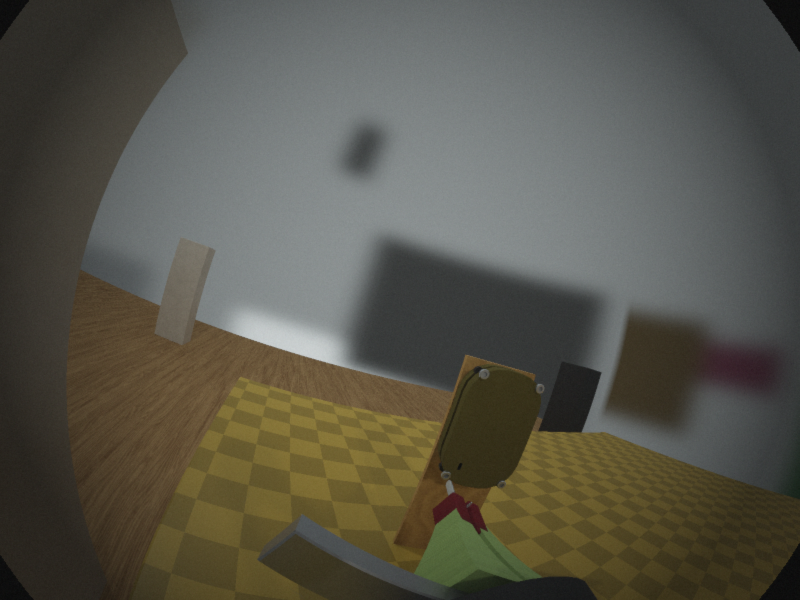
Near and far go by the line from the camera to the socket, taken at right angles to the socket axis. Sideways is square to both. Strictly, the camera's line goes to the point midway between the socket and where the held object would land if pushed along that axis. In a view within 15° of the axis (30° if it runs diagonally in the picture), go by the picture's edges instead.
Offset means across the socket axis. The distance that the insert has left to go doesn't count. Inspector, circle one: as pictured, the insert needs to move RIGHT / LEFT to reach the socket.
Right
